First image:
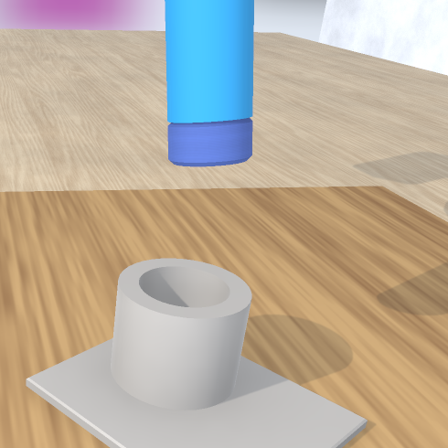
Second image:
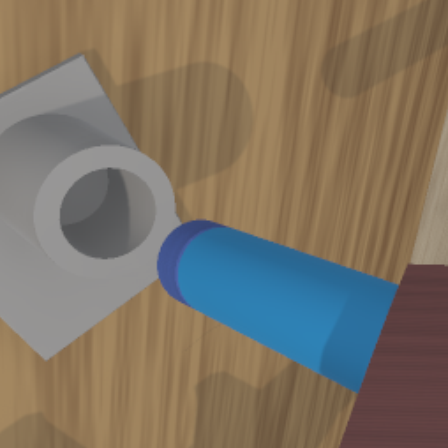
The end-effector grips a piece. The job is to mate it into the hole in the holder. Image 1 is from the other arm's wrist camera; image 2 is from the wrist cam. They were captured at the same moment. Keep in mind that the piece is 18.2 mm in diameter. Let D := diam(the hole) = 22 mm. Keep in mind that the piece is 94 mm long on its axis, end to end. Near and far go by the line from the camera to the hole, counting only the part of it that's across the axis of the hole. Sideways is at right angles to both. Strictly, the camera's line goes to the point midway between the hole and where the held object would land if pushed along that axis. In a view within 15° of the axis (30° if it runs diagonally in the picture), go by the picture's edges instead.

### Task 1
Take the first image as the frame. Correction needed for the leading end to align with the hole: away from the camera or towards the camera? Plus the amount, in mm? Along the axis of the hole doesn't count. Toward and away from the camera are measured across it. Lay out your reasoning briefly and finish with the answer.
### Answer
The first image: leading end at [209, 161], hole at [183, 285]
The second image: leading end at [197, 262], hole at [110, 214]
Let g be the gap along the axis, d the offset away from the first image's camera, and s the offset to the right in the first image
s ≈ 1.8 mm
In the first image it looks 28.5 mm out along the axis: 0.9 g + 0.44 d = 28.5
In the second image it looks -2.0 mm across the axis (down is positive): -0.97 d - 0.26 s = -2.0
Solving: g = 30.9 mm, d = 1.6 mm
So: towards, 1.6 mm
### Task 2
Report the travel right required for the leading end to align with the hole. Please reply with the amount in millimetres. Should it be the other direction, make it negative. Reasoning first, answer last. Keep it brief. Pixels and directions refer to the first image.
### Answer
Leading end at [209, 161], hole at [183, 285]
Gap along the axis ≈ 31.0 mm
Pushed straight in, it lands at [191, 284]
Its miss has a component of 7.7 px right
Scale that way ≈ 4.18 px/mm
Offset = 7.7 / 4.18 = 1.8 mm
So: -1.8
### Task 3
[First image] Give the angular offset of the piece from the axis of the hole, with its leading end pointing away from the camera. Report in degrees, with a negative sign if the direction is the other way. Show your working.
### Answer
If it were straight, the piece would be seen about 74° from end-on
It's seen about 82° from end-on
Its rear end leans 82 - 74 = 8° away from the camera, so its leading end points towards the camera
So: -8
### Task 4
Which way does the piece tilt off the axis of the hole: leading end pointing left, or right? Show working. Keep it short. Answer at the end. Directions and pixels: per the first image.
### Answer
Leading end at [209, 161]
30 mm back along its center line: [208, 19]
If it were straight, that would be at [230, 19]
The difference has a component of 21.3 px left
At about 4.93 px/mm, that's 21.3 / 4.93 = 4.3 mm
Its rear end leans asin(4.3 / 30) = 8° that way, so its leading end points right
So: right
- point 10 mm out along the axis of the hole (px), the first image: [189, 248]
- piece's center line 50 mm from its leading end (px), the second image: [354, 328]
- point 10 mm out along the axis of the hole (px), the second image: [133, 230]
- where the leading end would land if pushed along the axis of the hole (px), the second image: [120, 211]
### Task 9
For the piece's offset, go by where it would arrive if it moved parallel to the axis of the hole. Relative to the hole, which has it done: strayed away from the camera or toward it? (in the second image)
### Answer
away
